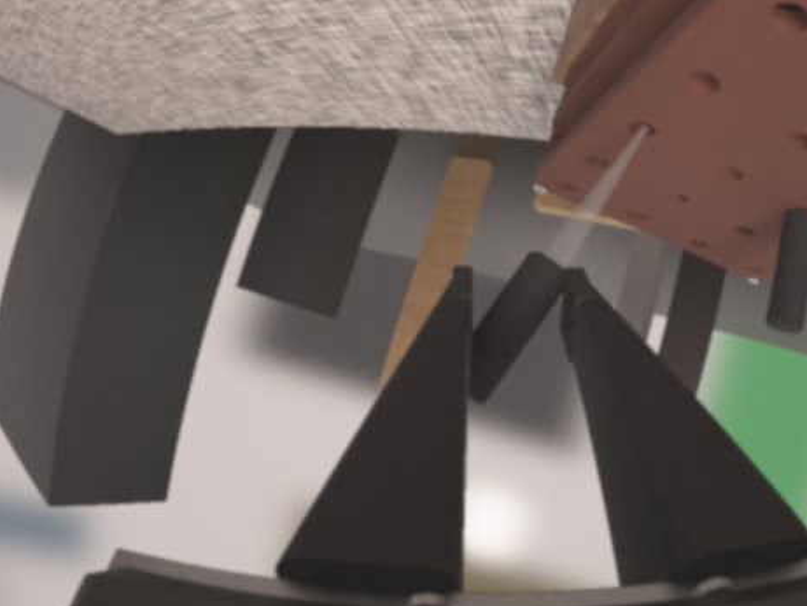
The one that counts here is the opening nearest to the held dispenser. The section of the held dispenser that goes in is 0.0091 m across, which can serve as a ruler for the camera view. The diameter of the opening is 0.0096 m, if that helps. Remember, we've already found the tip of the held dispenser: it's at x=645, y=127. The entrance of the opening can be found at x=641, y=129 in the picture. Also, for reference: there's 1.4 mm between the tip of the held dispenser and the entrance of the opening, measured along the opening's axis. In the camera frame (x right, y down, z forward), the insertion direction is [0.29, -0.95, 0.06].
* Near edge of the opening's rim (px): x=643, y=122
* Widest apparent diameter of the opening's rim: 29 px
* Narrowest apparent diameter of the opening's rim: 14 px
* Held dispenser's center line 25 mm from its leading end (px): x=605, y=186
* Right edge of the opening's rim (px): x=656, y=132
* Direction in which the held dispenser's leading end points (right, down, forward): [0.58, -0.82, 0.02]
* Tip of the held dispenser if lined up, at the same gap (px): x=641, y=132
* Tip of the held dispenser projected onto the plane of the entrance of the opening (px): x=645, y=123
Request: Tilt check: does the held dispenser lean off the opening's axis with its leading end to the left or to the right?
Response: Right
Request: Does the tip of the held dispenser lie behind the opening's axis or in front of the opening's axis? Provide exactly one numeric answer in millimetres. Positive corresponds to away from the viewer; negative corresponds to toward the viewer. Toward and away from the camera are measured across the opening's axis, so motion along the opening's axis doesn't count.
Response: -4
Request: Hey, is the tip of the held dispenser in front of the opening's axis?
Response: Yes
